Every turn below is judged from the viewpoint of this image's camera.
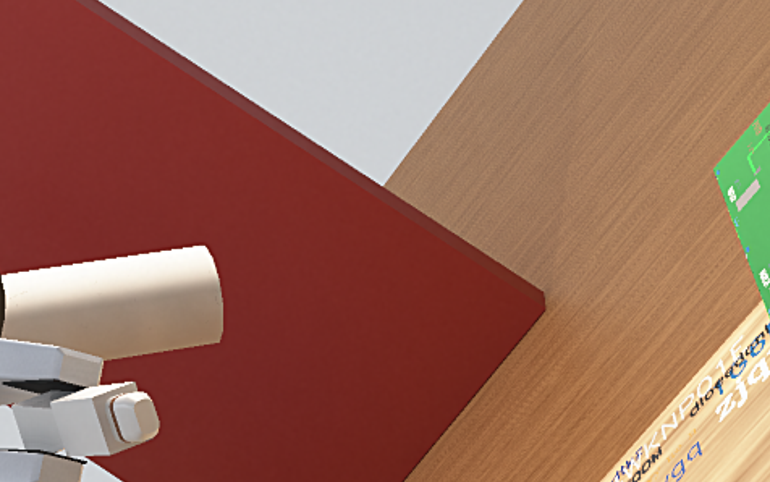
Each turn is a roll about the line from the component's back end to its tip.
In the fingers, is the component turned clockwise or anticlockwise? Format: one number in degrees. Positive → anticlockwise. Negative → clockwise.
31

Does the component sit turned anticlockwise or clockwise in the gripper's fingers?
anticlockwise
